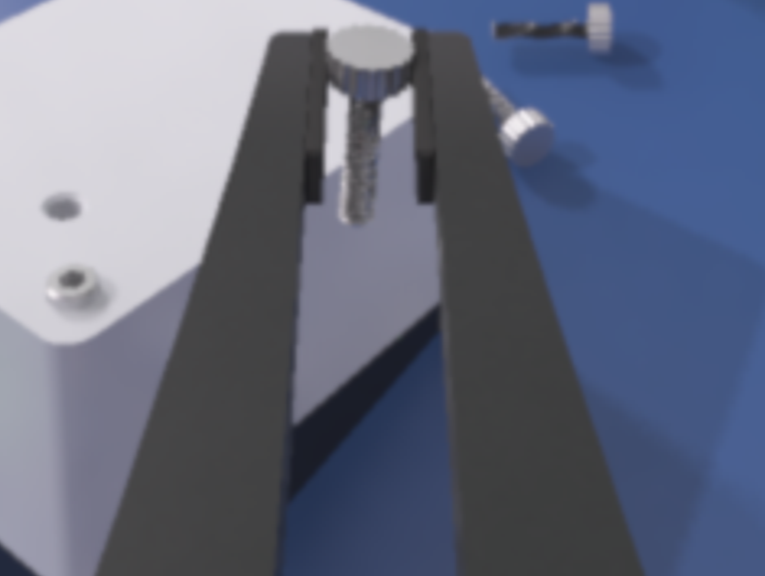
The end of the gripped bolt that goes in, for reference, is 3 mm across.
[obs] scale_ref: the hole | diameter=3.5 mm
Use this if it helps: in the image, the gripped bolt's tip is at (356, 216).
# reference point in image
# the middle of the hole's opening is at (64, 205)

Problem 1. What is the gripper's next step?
Tilt the gripped bolt's tail end 2° to the left, pivoting on its leading end. Shift the gripped bolt 26.3 mm to the left and 16.7 mm away from the viewer. Then slide it straight in.
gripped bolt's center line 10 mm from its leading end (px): (364, 116)
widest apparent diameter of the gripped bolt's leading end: 35 px
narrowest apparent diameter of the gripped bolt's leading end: 22 px
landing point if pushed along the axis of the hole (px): (352, 311)
